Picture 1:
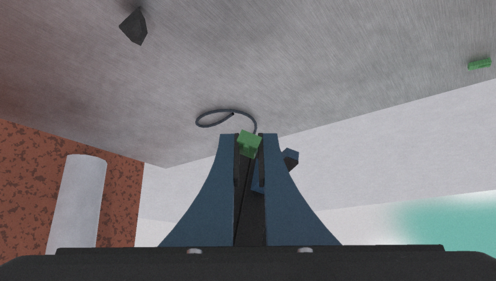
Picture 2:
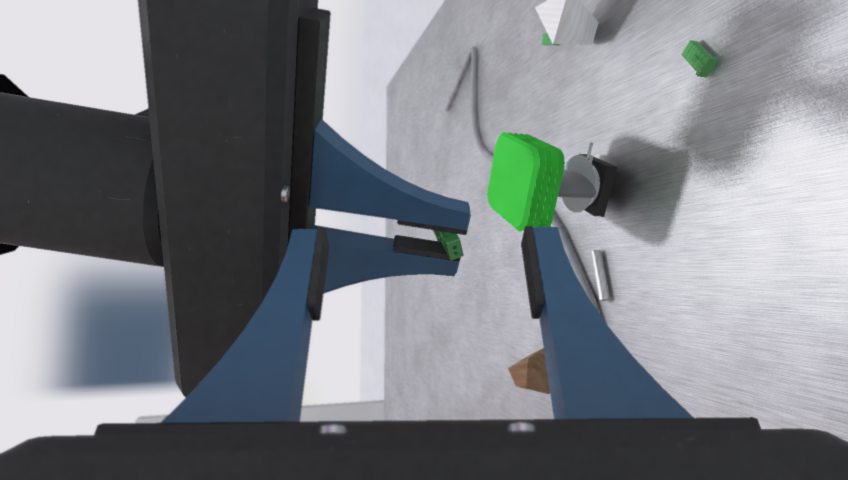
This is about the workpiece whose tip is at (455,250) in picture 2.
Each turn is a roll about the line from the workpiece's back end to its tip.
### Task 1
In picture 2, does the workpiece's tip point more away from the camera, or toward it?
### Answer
Toward
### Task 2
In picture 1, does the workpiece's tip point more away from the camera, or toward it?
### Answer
Away
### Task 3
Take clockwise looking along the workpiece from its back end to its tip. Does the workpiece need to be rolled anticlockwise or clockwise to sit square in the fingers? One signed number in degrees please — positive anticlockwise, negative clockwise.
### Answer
+24
